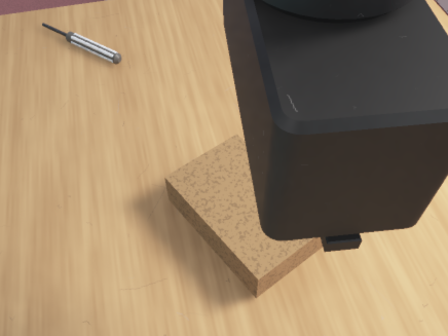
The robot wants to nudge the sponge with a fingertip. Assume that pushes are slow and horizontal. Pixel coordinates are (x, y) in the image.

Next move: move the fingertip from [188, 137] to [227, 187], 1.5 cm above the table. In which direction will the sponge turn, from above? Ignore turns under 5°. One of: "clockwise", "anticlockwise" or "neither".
neither
